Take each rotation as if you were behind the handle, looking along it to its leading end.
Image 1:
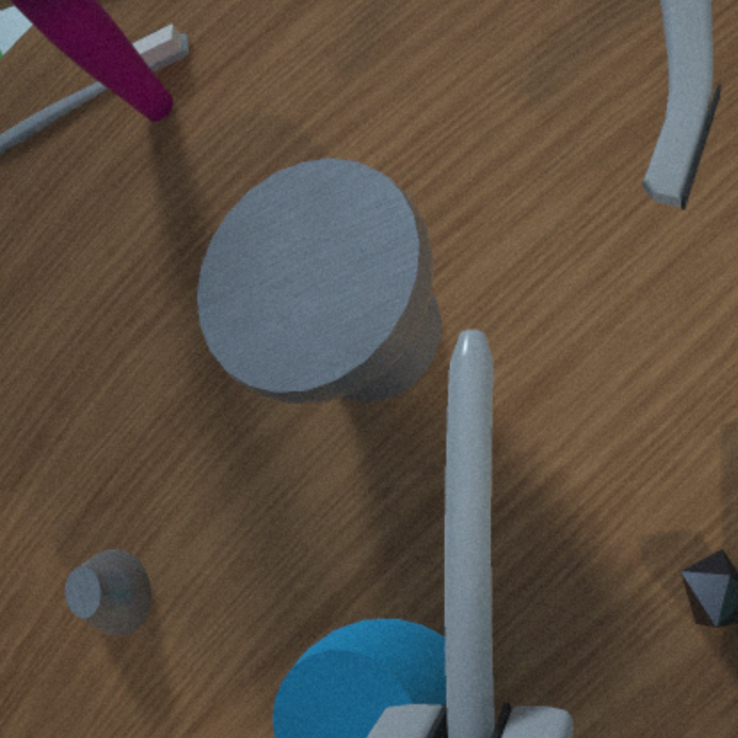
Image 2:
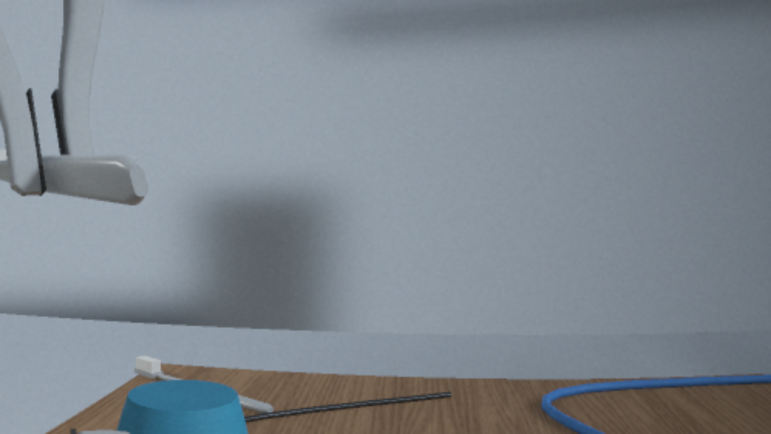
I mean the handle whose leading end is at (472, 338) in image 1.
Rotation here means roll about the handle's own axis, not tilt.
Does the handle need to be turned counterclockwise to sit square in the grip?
yes

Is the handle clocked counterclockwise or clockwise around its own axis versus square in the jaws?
clockwise
